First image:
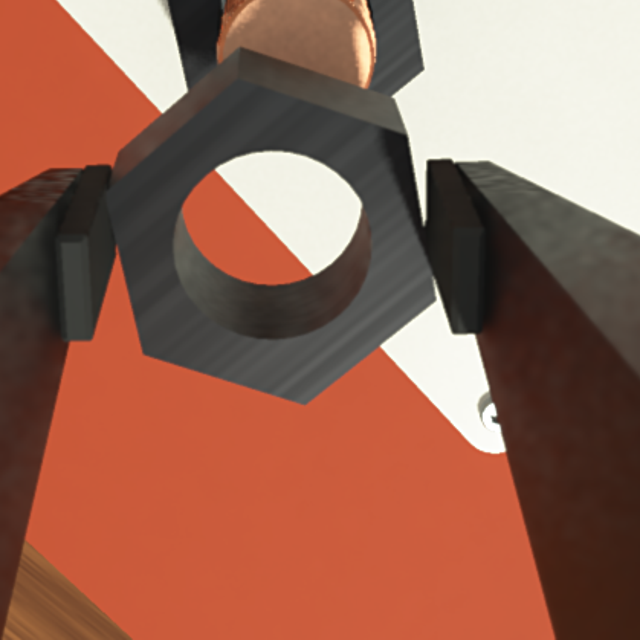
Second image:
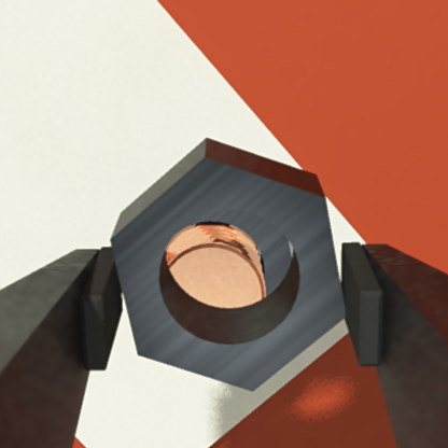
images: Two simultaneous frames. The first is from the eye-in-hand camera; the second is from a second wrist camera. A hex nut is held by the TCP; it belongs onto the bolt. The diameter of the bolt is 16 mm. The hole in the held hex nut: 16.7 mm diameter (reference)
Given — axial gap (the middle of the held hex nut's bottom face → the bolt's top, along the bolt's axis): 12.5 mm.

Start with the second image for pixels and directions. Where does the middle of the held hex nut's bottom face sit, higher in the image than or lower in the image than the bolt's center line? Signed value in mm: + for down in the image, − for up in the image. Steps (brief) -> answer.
Leading end at (229, 247), bolt at (211, 296)
Gap along the axis ≈ 12.5 mm
Pushed straight on, it lands at (227, 228)
Its miss has a component of 68.3 px up in the image
Scale that way ≈ 6.8 px/mm
Offset = 68.3 / 6.8 = 10.0 mm
So: -10.0

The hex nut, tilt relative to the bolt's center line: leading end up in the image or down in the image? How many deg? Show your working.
Leading end at (229, 247)
10 mm back along its center line: (229, 269)
If it were straight, that would be at (230, 265)
The difference has a component of 4.5 px down in the image
At about 8.0 px/mm, that's 4.5 / 8.0 = 0.6 mm
Its back end leans asin(0.6 / 10) = 3° that way, so its leading end points up in the image
So: up, 3°

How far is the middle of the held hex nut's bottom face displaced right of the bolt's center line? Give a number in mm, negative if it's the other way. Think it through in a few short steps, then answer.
Leading end at (229, 247), bolt at (211, 296)
Gap along the axis ≈ 12.5 mm
Pushed straight on, it lands at (227, 228)
Its miss has a component of 16.6 px right
Scale that way ≈ 6.99 px/mm
Offset = 16.6 / 6.99 = 2.4 mm
So: 2.4
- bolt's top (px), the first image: (296, 59)
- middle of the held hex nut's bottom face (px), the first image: (271, 200)
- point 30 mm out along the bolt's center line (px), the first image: (300, 157)
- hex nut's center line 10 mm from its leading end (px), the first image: (272, 234)
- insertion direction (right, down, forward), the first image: [0.01, -0.36, 0.93]
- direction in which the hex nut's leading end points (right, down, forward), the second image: [0.00, -0.30, 0.95]
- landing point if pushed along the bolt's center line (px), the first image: (272, 157)
